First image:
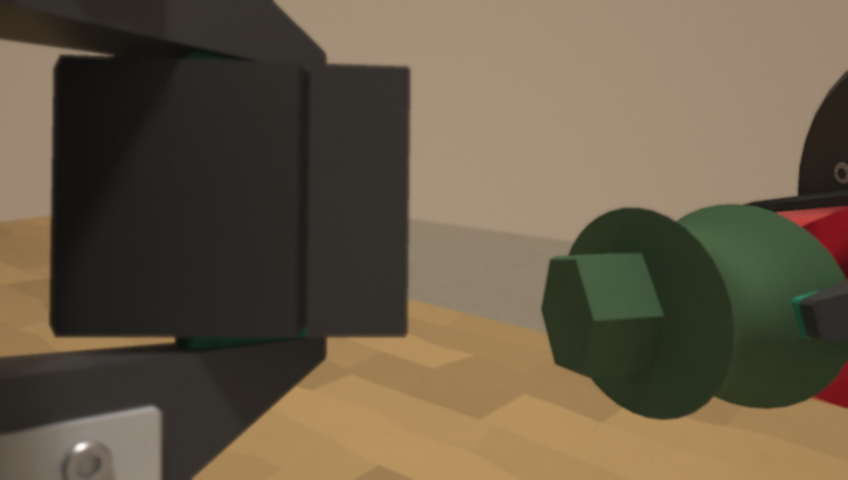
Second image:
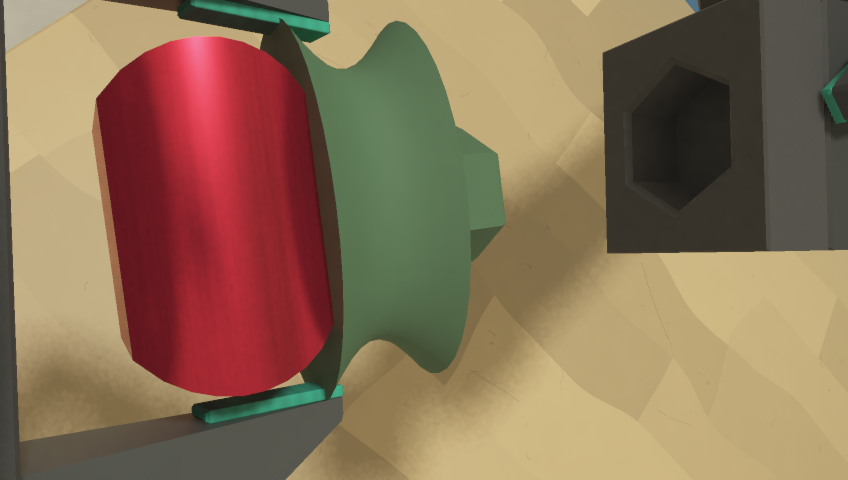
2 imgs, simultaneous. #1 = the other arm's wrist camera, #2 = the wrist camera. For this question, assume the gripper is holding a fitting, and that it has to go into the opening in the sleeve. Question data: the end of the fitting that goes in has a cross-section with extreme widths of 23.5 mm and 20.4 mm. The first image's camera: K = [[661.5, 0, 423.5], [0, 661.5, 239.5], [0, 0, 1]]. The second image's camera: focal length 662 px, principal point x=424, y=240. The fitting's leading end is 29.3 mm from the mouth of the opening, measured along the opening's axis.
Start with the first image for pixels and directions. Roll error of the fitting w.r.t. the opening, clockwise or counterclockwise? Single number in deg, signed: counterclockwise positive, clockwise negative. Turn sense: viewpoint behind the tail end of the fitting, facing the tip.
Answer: -1
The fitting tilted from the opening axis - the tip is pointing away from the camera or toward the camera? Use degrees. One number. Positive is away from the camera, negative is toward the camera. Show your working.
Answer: Tip at x=564, y=314
30 mm back along its center line: x=716, y=304
If it were straight, that would be at x=728, y=314
The difference has a component of 10.6 px away from the camera
At about 2.96 px/mm, that's 10.6 / 2.96 = 3.6 mm
Its tail end leans asin(3.6 / 30) = 7° that way, so its tip points toward the camera
=> -7
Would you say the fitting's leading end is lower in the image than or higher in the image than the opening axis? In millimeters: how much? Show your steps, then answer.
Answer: Tip at x=564, y=314, opening at x=401, y=209
Gap along the axis ≈ 29.3 mm
Pushed straight in, it lands at x=397, y=314
Its miss has a component of 104.2 px down in the image
Scale that way ≈ 6.04 px/mm
Offset = 104.2 / 6.04 = 17.3 mm
=> Lower, 17.3 mm
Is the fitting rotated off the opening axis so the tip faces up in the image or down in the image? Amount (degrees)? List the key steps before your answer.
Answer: Tip at x=564, y=314
30 mm back along its center line: x=716, y=304
If it were straight, that would be at x=728, y=314
The difference has a component of 9.4 px up in the image
At about 5.5 px/mm, that's 9.4 / 5.5 = 1.7 mm
Its tail end leans asin(1.7 / 30) = 3° that way, so its tip points down in the image
=> Down, 3°
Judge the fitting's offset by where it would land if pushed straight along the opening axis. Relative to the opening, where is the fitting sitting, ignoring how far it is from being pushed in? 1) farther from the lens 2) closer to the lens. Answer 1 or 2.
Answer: 1
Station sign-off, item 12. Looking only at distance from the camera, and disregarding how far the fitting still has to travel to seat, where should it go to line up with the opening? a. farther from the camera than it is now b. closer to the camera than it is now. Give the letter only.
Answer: b
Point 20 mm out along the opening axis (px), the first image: x=525, y=211
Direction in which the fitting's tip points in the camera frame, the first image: [-0.98, 0.04, -0.21]
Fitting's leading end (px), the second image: x=470, y=193
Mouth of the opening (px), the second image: x=672, y=137
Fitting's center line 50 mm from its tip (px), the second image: x=165, y=227
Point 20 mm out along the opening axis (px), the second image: x=575, y=129
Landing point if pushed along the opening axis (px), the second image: x=604, y=196
